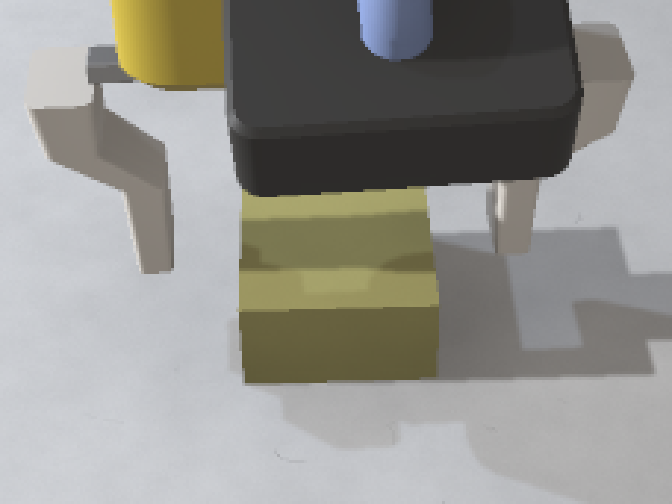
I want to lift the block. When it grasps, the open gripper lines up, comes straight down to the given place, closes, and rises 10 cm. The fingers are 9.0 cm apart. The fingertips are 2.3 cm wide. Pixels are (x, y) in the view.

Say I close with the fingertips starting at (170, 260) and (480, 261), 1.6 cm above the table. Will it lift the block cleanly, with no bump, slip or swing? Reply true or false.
true
